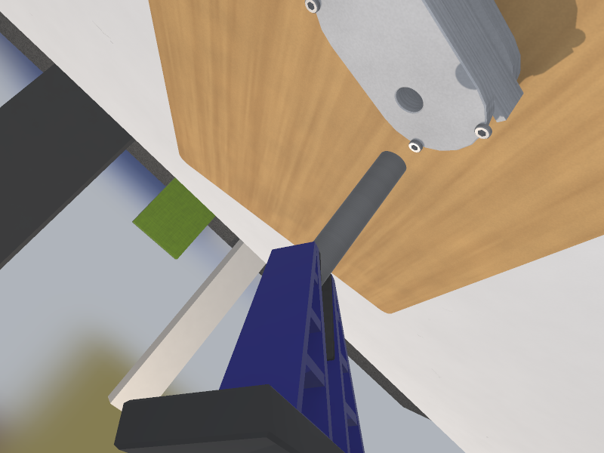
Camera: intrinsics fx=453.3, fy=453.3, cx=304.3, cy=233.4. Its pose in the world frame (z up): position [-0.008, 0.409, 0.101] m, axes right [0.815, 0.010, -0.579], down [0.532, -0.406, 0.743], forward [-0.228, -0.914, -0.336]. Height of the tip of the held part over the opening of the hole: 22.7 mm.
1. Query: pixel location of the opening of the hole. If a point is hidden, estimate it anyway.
[408, 100]
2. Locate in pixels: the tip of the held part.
[392, 162]
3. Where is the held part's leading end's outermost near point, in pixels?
[398, 155]
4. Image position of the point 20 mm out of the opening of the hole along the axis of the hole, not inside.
[374, 144]
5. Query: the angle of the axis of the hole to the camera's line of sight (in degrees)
49.9
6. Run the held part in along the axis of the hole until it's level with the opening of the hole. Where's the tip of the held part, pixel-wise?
[431, 111]
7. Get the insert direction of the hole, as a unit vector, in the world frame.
[0.00, 0.00, -1.00]
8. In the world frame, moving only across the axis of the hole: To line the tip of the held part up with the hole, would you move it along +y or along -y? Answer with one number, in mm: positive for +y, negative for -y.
-1
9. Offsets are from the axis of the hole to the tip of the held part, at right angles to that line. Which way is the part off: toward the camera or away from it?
Toward the camera, 2 mm.
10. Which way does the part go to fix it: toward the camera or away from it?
Away from the camera, 2 mm.
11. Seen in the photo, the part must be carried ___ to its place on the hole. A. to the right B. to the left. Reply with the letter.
B
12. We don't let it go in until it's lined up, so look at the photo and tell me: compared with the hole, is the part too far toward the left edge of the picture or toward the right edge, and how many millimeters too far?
Toward the right edge, 7 mm
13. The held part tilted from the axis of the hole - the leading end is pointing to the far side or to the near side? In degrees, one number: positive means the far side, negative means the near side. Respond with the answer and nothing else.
-0.1
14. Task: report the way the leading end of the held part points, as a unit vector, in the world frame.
[0.00, 0.00, -1.00]
